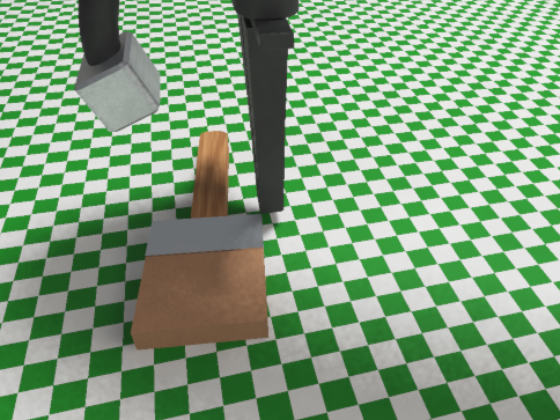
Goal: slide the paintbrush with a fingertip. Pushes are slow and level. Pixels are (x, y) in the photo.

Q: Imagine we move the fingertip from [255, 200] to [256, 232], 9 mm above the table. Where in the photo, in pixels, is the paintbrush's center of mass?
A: [208, 236]

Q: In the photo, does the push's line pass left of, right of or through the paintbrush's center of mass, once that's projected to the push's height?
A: Right of it

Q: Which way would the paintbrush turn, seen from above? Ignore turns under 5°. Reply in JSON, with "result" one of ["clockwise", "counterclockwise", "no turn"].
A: {"result": "clockwise"}
